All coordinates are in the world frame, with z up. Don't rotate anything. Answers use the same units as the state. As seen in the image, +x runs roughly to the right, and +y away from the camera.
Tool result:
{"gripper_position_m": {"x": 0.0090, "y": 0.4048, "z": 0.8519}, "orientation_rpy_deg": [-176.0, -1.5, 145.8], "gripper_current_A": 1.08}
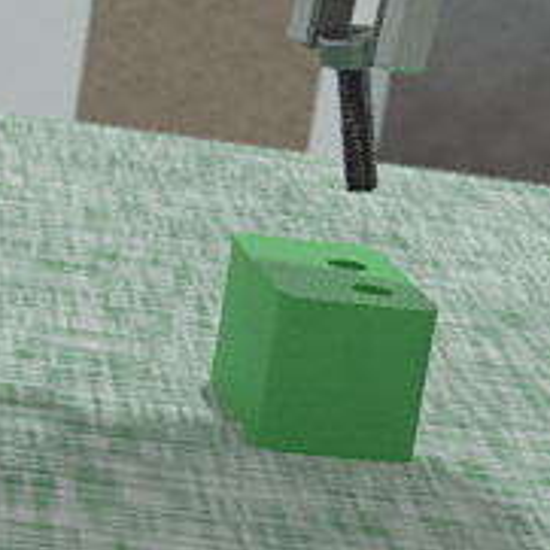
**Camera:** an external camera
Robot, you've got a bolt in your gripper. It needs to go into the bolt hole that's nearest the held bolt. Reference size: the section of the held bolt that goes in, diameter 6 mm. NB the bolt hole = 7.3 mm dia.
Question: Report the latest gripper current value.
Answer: 1.08 A
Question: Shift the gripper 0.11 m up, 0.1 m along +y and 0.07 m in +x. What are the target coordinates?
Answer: {"x": 0.0790, "y": 0.5048, "z": 0.9619}
